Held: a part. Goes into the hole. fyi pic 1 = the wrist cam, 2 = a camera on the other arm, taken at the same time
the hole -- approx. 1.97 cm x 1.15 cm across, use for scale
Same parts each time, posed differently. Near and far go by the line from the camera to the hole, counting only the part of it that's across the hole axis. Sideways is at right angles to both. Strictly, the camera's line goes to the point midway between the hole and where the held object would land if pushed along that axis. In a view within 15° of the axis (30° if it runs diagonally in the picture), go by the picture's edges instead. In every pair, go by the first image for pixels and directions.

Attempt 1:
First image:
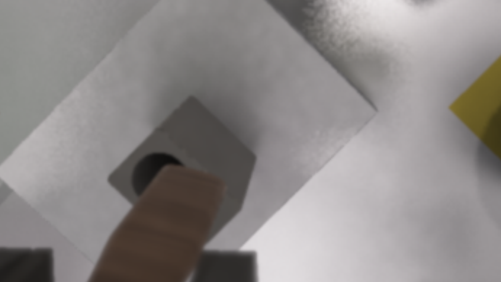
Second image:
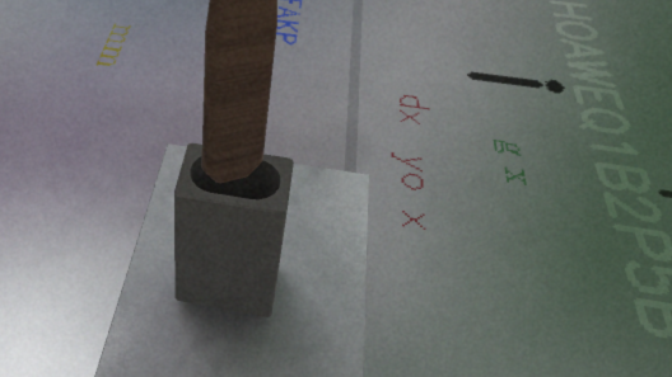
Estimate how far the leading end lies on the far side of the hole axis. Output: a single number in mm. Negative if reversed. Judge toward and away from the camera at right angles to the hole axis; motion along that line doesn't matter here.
-8.8
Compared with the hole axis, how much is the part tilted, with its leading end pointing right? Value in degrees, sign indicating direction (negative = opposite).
0
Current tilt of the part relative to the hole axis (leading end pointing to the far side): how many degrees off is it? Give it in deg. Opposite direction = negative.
0
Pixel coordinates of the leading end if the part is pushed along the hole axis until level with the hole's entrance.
(204, 162)

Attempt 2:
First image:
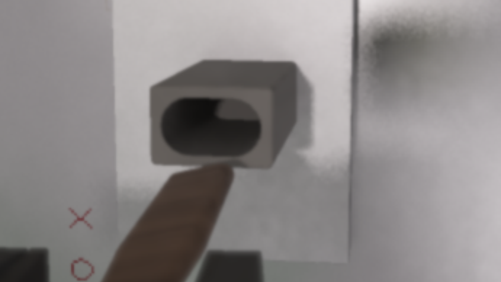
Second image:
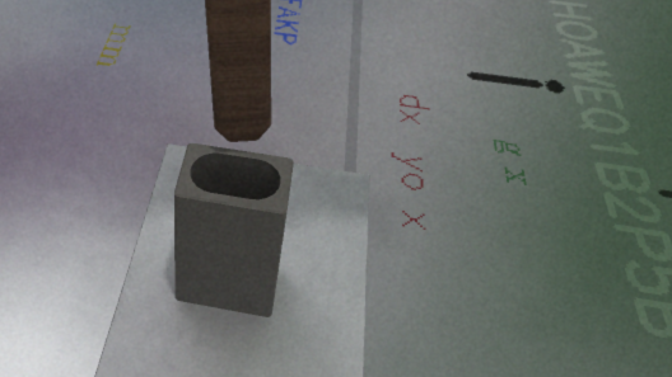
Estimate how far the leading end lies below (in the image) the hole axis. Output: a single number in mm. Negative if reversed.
7.9
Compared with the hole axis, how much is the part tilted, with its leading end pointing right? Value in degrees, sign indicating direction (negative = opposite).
-5
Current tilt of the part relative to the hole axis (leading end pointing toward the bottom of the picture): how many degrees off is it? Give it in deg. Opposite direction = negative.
0
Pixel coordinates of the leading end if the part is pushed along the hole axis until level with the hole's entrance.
(209, 167)

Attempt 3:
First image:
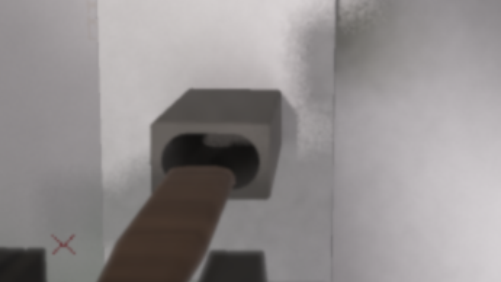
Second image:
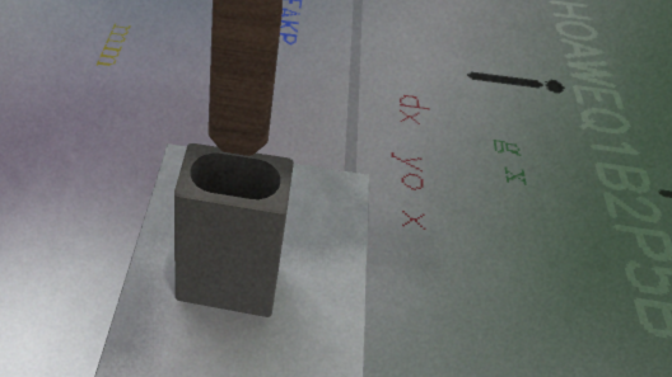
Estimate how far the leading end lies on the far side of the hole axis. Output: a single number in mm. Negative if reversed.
0.0
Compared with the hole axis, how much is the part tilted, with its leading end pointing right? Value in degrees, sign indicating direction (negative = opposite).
0
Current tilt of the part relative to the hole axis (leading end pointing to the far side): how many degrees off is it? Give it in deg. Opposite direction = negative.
0
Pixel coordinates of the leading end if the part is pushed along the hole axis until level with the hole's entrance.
(210, 161)

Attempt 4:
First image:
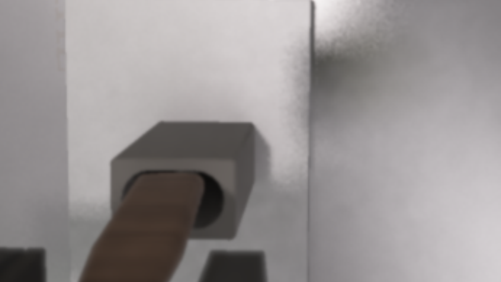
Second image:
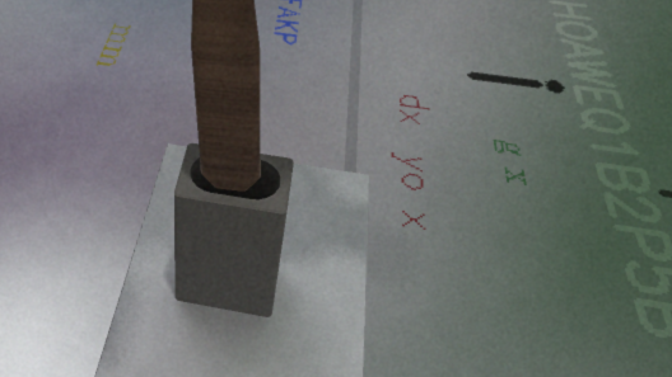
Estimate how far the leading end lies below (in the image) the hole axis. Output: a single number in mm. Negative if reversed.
-4.3
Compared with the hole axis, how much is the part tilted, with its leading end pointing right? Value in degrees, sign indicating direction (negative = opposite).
-4
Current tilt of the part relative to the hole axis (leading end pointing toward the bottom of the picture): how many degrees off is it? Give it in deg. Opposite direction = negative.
-1
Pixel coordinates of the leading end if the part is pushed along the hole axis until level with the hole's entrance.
(174, 177)

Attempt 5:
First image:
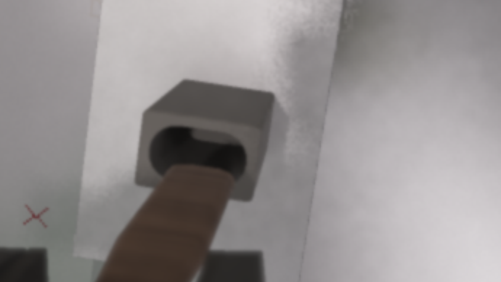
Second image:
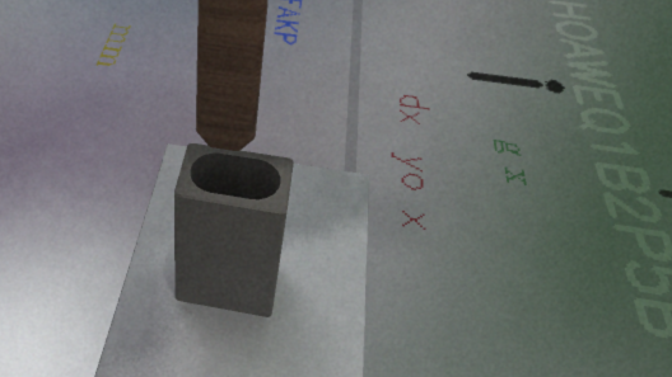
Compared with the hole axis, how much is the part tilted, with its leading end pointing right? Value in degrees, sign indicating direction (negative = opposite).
0
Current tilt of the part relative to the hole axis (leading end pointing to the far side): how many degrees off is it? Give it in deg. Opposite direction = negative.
0
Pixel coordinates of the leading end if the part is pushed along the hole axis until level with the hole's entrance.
(210, 161)

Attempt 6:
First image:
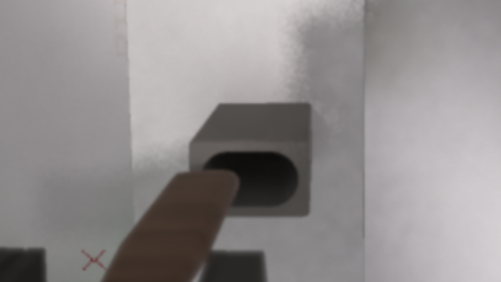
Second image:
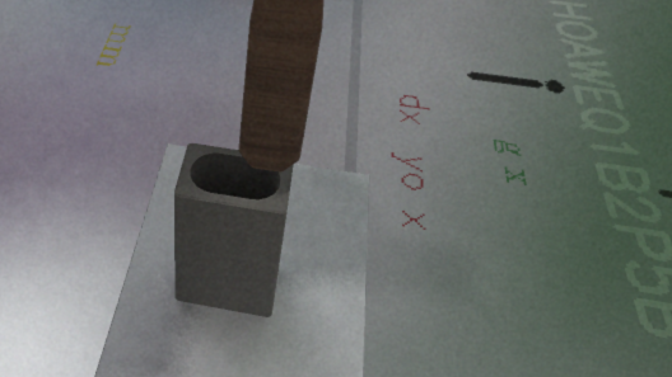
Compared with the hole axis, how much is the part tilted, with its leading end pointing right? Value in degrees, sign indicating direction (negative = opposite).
1
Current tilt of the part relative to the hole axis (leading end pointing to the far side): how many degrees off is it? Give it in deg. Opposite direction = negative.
1
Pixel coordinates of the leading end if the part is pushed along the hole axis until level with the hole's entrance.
(214, 165)
